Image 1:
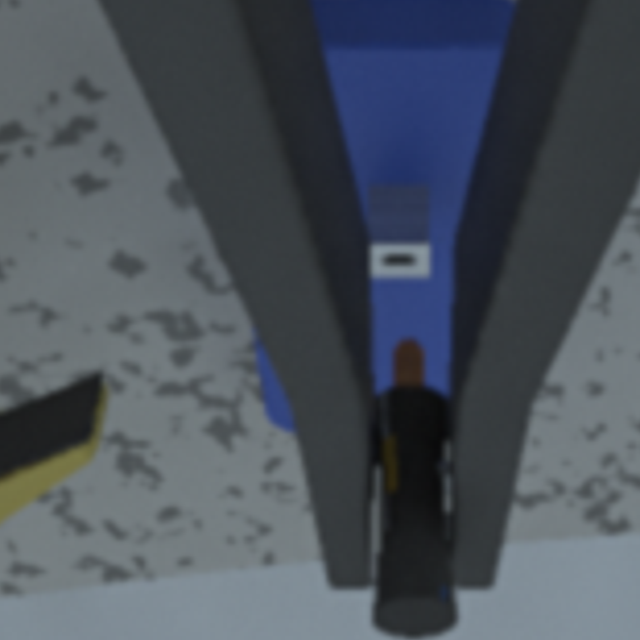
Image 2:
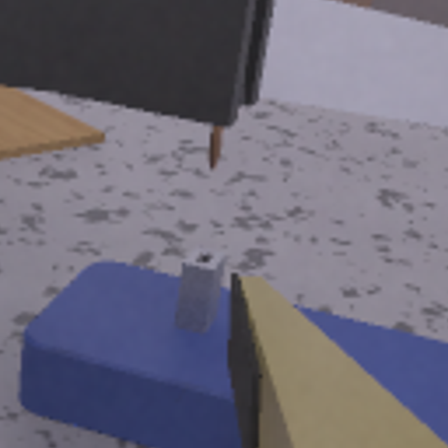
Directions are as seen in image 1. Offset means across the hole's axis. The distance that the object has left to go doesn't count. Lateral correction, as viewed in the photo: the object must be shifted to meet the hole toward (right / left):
Left

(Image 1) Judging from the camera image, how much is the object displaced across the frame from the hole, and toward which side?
1 mm toward the right

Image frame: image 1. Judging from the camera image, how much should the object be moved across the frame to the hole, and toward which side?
1 mm toward the left

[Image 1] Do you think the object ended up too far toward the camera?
Yes

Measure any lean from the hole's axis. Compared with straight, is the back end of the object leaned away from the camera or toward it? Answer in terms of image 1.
Toward the camera
